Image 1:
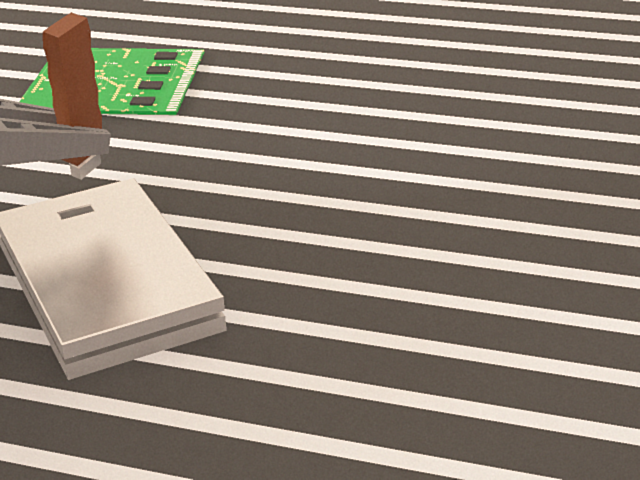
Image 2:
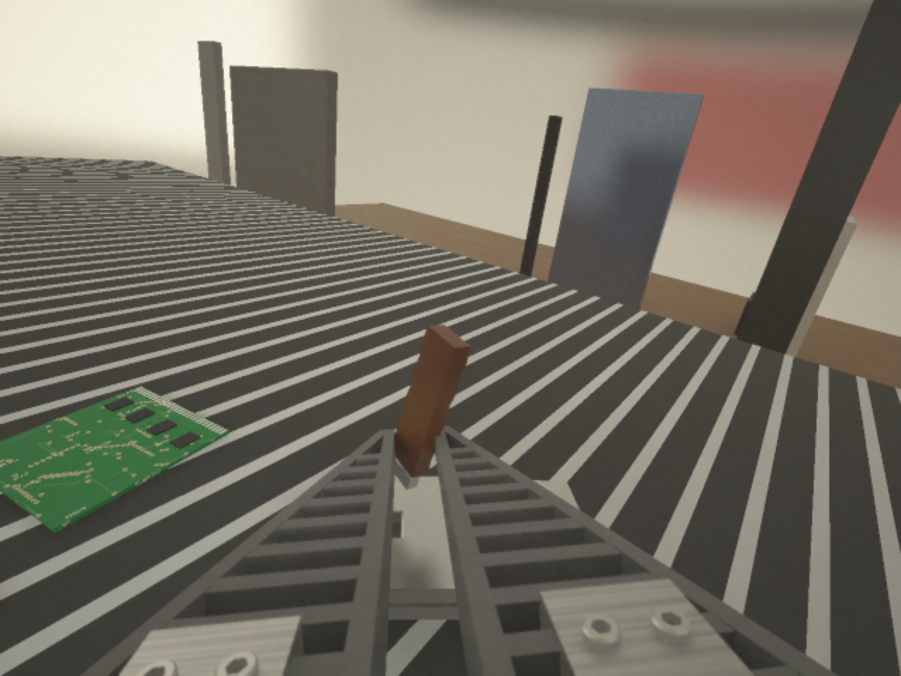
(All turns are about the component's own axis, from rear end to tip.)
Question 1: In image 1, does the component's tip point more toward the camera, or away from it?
Away
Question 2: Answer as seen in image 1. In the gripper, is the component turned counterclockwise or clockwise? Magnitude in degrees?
31° counterclockwise
